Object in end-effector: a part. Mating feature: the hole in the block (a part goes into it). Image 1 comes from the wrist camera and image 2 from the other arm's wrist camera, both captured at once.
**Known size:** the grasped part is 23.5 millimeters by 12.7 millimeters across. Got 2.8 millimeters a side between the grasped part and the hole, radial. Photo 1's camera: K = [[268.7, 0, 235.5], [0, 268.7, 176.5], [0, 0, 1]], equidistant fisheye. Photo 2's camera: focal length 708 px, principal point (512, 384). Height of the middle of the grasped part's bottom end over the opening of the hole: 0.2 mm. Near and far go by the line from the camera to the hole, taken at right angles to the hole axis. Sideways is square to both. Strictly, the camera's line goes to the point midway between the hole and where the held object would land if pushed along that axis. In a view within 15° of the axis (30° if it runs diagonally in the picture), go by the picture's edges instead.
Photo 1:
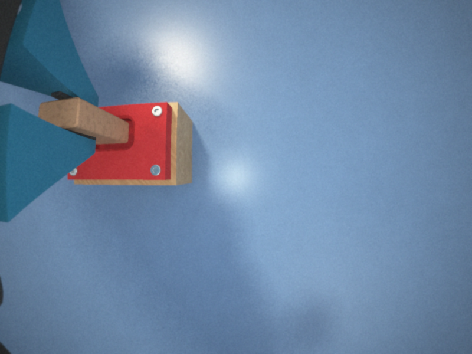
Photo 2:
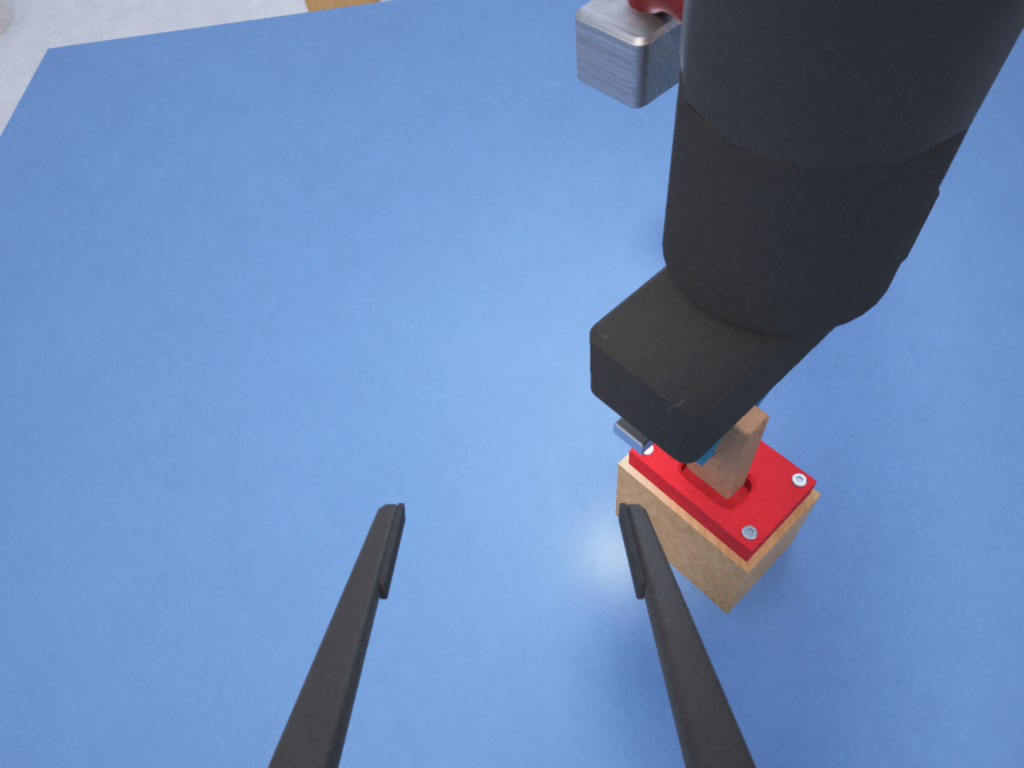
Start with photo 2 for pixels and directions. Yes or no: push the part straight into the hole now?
Yes. It's lined up and straight, so push it straight in.

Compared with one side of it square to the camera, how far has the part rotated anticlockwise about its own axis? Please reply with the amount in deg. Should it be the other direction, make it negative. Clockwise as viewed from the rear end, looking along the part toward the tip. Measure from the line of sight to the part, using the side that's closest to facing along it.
-25
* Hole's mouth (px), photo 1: (110, 133)
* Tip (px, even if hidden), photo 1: (111, 133)
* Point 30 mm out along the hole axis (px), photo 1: (84, 124)
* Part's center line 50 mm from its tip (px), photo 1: (63, 116)
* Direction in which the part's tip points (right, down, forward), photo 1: [0.00, 0.00, 1.00]
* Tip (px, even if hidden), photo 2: (714, 474)
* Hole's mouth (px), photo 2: (716, 475)
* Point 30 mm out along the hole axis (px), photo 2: (726, 442)
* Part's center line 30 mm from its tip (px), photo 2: (724, 440)
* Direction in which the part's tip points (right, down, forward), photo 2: [0.10, 0.56, 0.82]
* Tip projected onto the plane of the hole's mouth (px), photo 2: (714, 474)
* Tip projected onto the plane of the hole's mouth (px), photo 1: (111, 133)
